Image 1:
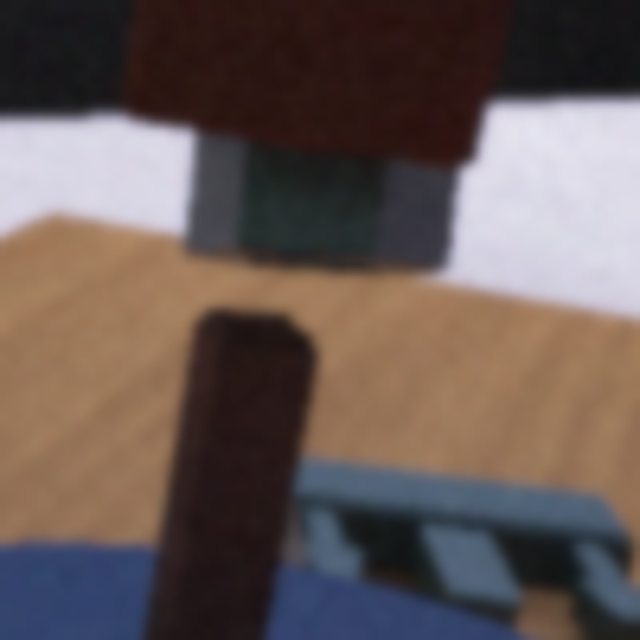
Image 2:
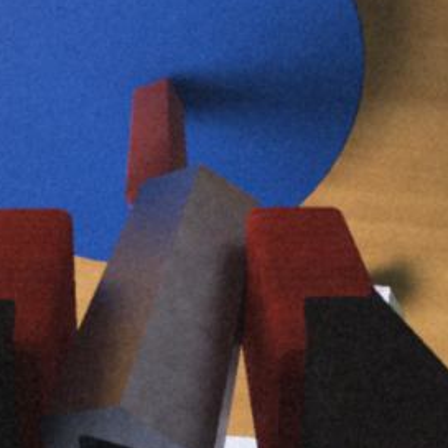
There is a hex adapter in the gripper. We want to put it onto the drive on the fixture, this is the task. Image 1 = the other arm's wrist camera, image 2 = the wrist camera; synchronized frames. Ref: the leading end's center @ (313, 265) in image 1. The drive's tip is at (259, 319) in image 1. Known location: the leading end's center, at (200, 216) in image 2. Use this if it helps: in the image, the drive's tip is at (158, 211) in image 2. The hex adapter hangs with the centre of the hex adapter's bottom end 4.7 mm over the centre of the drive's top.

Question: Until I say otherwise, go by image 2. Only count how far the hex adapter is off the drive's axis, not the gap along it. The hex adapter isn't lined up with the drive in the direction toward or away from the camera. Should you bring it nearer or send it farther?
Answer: Farther
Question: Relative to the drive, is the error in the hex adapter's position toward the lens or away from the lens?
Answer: Toward the lens
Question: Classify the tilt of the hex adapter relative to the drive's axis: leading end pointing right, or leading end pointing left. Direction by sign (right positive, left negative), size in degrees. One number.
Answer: 16
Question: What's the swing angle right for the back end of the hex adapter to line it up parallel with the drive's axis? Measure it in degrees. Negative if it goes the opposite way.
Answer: 16
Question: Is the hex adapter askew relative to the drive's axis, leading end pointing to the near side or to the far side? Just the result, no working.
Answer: near side
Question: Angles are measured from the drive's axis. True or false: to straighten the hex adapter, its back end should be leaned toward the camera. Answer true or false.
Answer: true
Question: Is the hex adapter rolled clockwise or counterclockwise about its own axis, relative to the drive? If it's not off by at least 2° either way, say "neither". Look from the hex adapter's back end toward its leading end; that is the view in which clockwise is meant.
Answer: clockwise
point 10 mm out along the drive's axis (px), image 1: (288, 153)
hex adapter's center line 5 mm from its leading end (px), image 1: (322, 176)
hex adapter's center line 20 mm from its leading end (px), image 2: (149, 387)
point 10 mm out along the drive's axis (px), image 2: (158, 273)
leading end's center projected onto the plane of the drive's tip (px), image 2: (197, 190)
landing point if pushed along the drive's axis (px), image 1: (298, 345)
